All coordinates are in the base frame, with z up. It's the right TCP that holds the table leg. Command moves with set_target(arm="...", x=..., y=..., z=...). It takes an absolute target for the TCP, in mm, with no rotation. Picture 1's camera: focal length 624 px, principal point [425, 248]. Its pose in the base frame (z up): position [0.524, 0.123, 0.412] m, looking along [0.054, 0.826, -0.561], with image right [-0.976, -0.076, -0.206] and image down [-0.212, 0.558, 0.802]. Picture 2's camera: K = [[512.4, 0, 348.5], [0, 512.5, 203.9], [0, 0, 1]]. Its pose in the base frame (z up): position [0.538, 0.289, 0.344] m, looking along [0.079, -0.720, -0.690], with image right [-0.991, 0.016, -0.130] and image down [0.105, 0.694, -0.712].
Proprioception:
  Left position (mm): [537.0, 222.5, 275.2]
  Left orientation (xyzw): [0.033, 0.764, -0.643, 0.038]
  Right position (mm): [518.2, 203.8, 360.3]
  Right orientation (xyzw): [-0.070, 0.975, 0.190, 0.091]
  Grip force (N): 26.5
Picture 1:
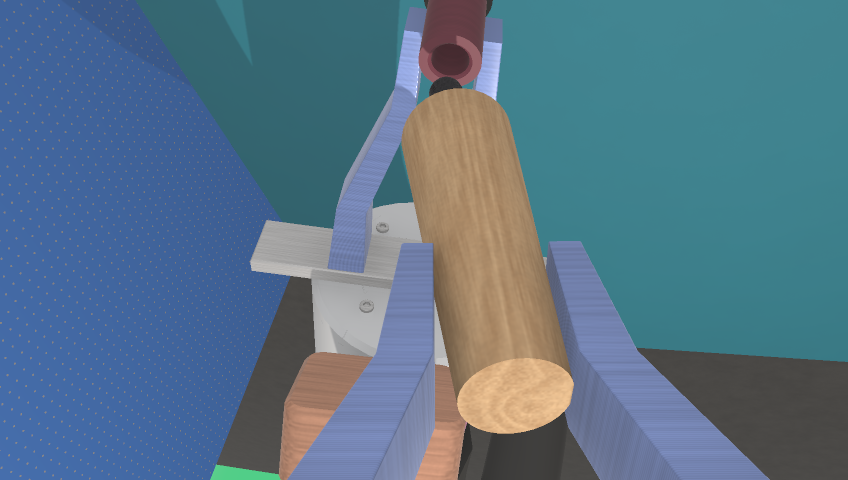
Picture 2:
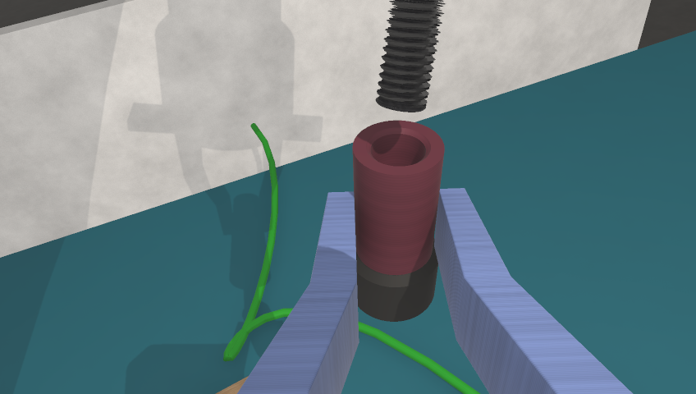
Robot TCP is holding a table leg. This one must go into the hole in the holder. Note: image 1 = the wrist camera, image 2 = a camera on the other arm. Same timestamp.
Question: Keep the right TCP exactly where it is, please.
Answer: set_target(arm="right", x=518.2, y=203.8, z=360.3)
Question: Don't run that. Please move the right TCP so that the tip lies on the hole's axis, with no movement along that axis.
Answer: set_target(arm="right", x=518.1, y=202.2, z=360.3)
